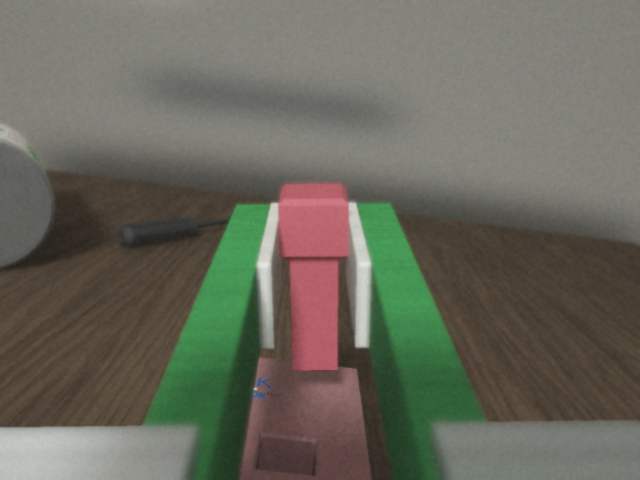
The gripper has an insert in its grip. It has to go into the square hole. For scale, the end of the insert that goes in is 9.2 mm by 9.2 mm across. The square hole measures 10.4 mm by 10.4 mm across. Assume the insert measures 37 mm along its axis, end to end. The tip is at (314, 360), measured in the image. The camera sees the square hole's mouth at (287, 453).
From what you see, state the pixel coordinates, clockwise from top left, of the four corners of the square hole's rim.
(261, 433), (316, 440), (315, 474), (255, 467)

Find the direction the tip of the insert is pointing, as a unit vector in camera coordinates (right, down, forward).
[0.00, 0.94, 0.35]

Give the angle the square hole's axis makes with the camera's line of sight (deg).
57°

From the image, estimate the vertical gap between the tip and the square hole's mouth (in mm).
9.3 mm

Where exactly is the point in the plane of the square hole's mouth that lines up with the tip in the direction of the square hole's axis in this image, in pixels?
(309, 399)

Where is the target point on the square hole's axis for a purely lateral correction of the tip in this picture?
(293, 406)

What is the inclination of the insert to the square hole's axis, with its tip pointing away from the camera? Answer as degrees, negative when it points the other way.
8

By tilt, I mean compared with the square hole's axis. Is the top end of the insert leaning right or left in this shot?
Left.

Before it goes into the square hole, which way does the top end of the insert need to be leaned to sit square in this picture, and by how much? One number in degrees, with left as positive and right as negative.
-7°

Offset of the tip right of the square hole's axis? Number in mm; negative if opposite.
3.0

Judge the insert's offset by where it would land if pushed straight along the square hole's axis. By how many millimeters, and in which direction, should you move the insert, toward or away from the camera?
20.5 mm toward the camera

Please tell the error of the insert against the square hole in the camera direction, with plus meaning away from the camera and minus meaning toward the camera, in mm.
+20.5 mm
